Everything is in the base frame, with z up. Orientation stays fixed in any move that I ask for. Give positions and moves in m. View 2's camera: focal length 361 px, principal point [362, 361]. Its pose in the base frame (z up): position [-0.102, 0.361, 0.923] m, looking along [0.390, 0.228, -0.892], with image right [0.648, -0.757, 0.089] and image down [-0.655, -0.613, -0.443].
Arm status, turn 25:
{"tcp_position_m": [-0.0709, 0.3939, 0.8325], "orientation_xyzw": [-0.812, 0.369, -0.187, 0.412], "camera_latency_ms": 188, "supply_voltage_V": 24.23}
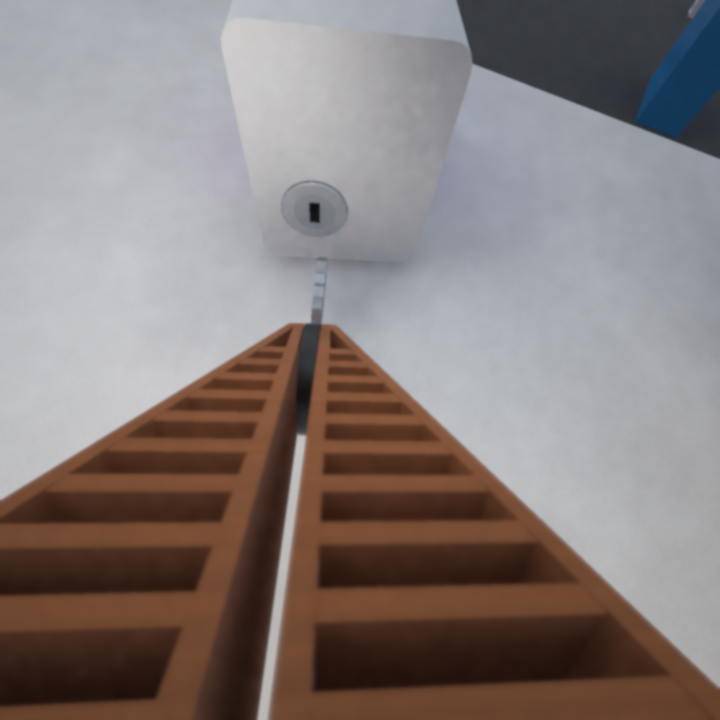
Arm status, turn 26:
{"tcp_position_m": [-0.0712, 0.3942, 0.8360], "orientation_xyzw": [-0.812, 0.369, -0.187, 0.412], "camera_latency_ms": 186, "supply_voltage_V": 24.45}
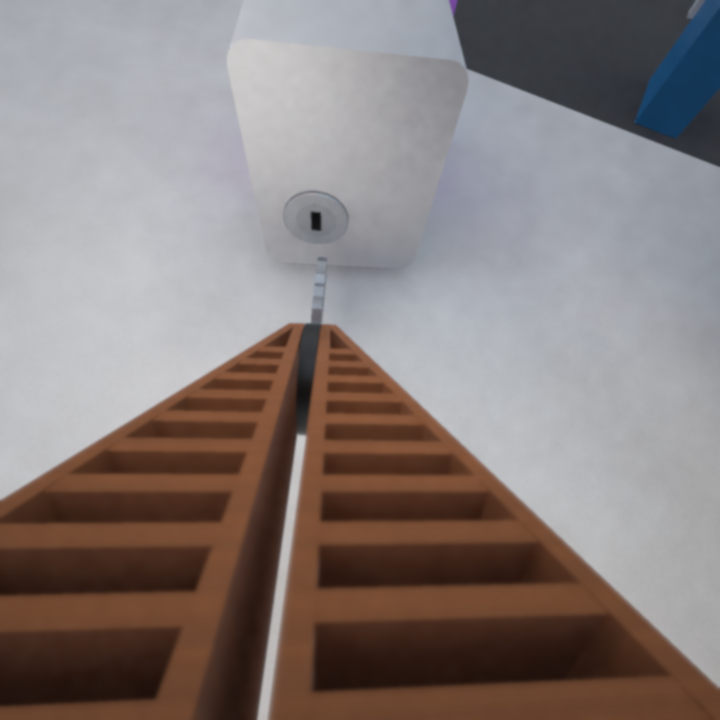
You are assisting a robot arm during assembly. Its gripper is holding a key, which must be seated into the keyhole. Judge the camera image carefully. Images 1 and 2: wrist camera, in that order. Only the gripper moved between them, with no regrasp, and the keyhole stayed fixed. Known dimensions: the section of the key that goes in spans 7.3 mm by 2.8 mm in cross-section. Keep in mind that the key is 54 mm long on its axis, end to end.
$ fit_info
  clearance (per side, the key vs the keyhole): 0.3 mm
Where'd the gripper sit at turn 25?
[-0.0709, 0.3939, 0.8325]
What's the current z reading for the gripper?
0.8360 m
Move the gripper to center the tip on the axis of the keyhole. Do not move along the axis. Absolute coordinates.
[-0.0731, 0.3963, 0.8348]
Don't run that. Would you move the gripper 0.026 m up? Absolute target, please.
[-0.0712, 0.3942, 0.8620]
